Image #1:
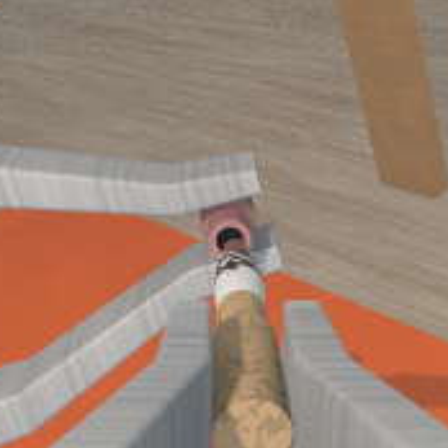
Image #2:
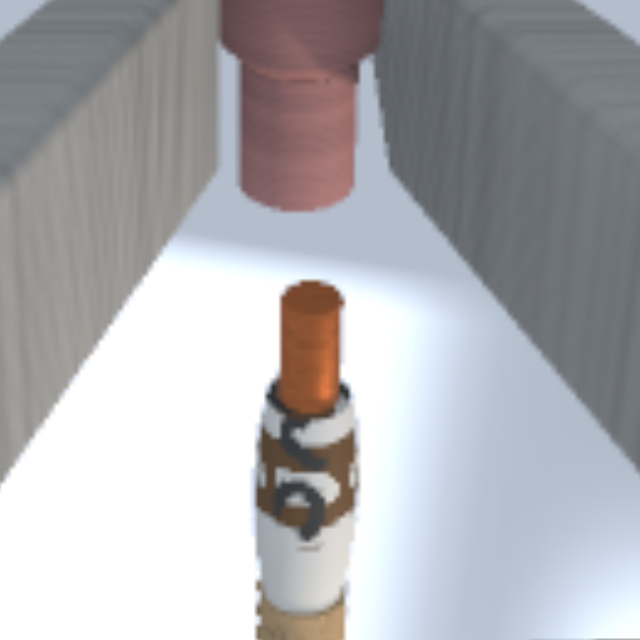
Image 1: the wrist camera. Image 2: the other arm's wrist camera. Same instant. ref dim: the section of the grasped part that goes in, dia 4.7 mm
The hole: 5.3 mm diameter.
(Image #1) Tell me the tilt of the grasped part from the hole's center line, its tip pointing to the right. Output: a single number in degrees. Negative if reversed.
0.0

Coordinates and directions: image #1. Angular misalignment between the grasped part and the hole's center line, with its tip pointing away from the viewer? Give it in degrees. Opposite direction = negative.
0.0

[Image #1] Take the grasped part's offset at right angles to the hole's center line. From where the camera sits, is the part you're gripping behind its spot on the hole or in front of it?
In front

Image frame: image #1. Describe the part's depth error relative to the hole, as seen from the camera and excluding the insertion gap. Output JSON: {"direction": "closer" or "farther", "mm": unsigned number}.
{"direction": "closer", "mm": 1.7}
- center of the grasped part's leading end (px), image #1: [235, 250]
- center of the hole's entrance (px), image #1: [230, 240]
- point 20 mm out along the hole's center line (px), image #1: [233, 277]
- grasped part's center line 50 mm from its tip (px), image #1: [246, 368]
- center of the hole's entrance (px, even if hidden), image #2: [296, 180]
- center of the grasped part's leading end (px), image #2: [312, 297]
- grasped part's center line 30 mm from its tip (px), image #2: [302, 588]
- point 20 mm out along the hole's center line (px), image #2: [290, 401]
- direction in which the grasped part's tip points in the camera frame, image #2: [0.00, -0.89, -0.45]
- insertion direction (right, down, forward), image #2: [0.00, -0.89, -0.45]
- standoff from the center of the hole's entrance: 11.0 mm
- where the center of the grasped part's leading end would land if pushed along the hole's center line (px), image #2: [316, 171]
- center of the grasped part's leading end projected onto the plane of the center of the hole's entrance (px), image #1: [234, 232]

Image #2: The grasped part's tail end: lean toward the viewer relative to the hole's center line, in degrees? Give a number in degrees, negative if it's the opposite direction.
0.0
